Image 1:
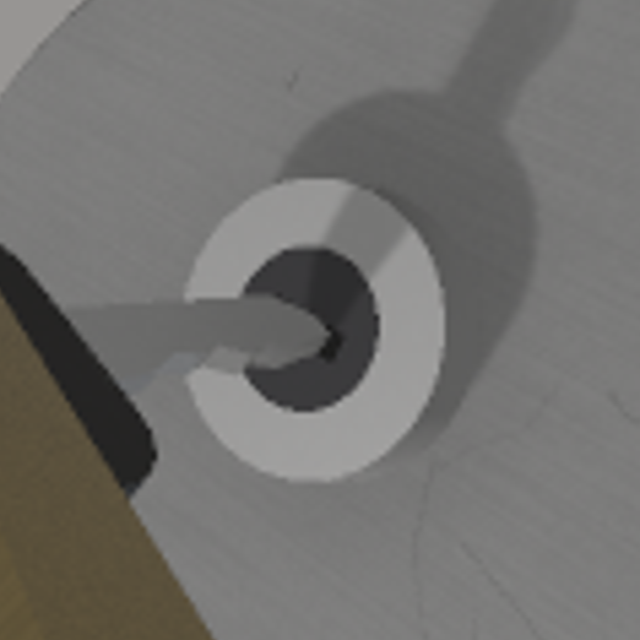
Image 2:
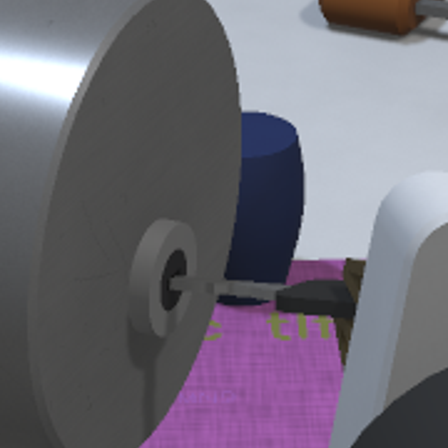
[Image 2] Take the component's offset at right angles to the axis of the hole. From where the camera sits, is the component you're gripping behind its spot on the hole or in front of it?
In front
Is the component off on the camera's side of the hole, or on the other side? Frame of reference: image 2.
the camera's side
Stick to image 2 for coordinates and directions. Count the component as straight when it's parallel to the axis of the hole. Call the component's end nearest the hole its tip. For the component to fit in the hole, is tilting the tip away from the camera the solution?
No
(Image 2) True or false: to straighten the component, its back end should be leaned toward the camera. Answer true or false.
false
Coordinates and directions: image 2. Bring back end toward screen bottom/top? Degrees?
Toward screen bottom, 6°
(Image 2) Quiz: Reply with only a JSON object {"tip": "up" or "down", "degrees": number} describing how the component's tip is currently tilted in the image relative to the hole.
{"tip": "down", "degrees": 6}
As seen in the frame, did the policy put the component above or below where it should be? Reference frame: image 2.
Below
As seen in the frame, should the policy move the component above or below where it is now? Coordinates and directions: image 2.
Above
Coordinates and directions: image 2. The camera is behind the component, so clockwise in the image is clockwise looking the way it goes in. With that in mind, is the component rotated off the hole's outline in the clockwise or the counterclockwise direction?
It's rotated off in the clockwise direction.
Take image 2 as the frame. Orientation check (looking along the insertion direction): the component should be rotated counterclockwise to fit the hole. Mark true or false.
True
